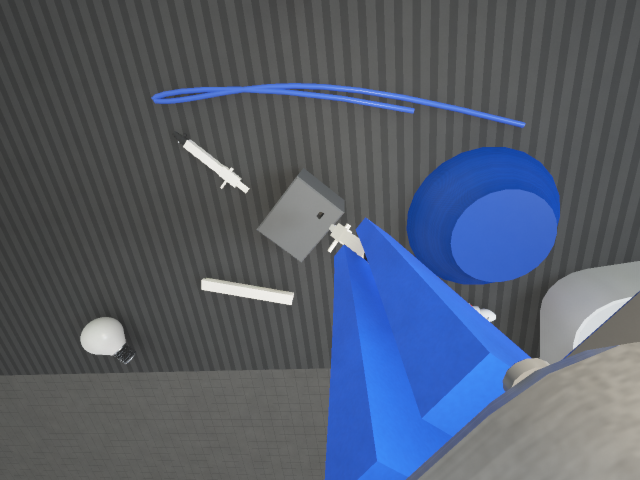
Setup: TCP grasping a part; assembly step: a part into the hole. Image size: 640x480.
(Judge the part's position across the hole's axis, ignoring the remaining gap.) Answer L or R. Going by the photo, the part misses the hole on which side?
R
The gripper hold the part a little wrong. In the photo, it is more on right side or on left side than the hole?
Right side
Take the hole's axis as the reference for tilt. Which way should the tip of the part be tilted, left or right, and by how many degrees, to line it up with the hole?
Right, 17 degrees
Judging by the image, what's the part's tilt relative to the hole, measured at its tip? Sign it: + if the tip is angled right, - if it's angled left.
-17°
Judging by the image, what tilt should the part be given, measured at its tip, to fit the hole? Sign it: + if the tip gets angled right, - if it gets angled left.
17°
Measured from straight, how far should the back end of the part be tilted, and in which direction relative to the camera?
11°, away from the camera
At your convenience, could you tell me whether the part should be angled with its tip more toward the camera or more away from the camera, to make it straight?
Toward
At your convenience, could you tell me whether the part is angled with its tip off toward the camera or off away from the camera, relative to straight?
Away
